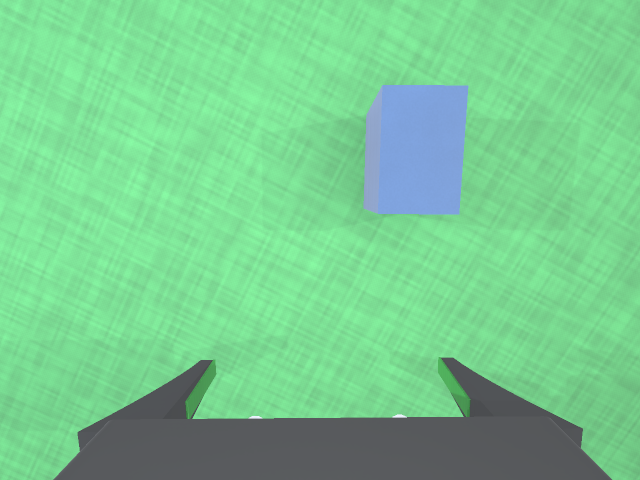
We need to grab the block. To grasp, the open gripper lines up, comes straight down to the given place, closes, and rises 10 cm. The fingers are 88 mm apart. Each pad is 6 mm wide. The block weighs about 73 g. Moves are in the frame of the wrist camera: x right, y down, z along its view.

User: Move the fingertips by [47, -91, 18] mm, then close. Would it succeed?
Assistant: Yes
